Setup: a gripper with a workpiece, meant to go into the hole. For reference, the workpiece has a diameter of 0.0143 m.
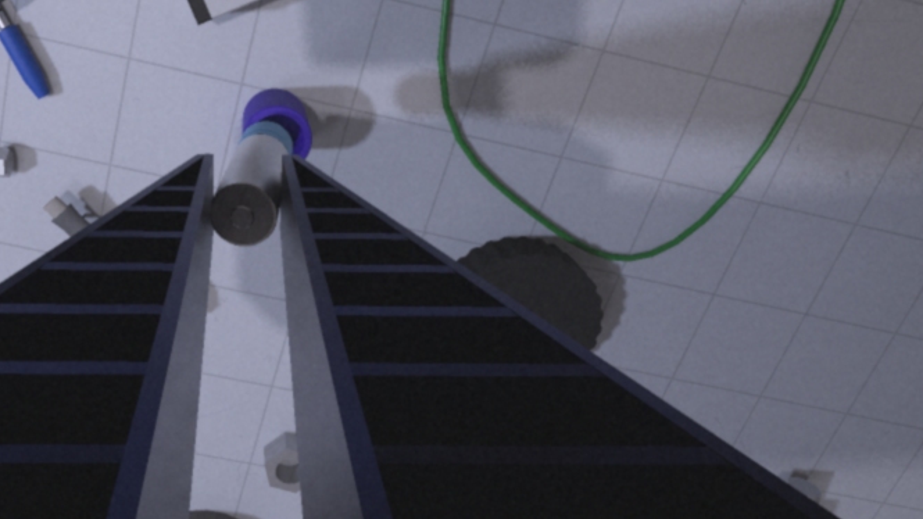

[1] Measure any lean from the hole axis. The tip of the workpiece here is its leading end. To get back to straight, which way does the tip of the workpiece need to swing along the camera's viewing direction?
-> Toward the camera
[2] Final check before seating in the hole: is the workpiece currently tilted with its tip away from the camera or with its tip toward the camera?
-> It is tilted with its tip 2° away from the camera.
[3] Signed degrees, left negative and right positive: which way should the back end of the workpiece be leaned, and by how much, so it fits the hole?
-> +7°
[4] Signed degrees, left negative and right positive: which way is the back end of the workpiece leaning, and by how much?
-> -7°
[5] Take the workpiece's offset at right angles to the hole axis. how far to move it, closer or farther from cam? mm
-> farther, 7.3 mm
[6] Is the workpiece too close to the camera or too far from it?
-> Too close
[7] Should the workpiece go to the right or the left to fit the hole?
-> It should go to the right.
